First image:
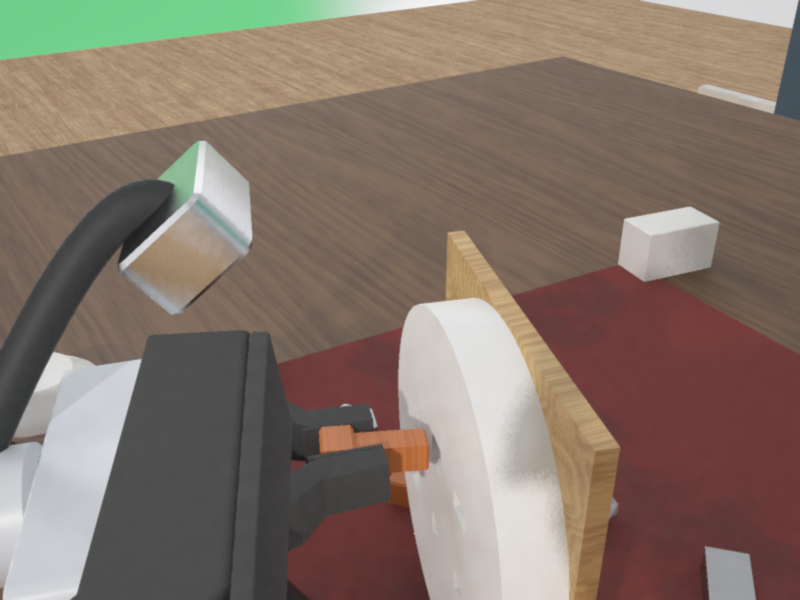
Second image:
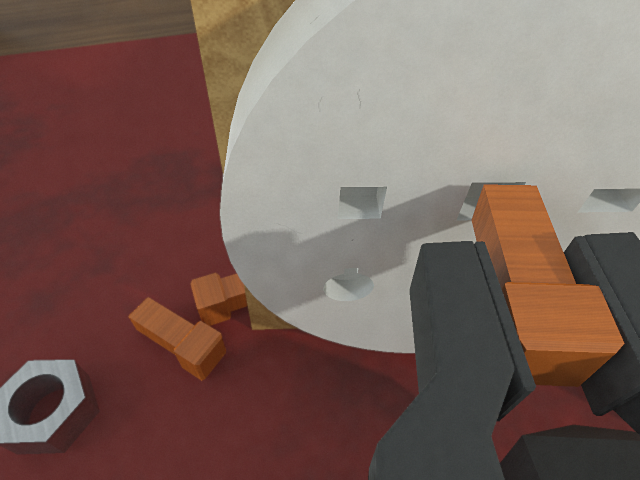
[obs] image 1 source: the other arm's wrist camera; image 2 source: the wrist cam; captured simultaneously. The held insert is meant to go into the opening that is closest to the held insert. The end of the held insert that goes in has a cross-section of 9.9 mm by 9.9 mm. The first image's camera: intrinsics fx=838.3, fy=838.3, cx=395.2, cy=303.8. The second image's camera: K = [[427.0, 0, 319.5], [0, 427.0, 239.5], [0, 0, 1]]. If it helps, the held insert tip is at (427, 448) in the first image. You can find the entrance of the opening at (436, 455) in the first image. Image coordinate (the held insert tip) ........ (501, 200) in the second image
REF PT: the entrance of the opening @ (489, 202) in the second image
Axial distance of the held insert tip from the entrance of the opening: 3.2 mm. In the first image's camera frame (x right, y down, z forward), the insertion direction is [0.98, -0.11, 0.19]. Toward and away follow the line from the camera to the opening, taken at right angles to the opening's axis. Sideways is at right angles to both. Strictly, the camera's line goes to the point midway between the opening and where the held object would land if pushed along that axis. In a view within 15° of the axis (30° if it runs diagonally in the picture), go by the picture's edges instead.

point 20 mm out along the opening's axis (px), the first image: (377, 464)
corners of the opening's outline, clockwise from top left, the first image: (432, 431), (441, 452), (440, 479), (431, 457)
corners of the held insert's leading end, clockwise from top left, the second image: (485, 184), (530, 185), (516, 216), (474, 215)
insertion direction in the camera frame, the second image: [-0.05, -0.77, 0.64]
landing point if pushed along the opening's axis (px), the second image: (496, 189)
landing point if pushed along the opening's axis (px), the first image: (436, 447)
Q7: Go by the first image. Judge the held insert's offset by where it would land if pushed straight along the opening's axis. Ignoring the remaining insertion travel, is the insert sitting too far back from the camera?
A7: No.
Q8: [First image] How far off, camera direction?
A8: 2.5 mm too close to the camera.
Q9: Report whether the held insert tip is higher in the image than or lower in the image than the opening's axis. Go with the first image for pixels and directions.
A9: higher
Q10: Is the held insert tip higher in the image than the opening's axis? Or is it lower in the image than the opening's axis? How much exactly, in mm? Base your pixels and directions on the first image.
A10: higher, 2.6 mm
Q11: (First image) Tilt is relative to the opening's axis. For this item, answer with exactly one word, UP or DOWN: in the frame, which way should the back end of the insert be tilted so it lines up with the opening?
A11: DOWN
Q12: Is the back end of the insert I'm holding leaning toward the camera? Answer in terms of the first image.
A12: No.
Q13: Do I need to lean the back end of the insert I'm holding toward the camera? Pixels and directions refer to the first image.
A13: Yes.
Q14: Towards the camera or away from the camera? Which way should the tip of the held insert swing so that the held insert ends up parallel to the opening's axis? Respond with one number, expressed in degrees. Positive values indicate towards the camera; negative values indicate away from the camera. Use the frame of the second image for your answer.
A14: +4
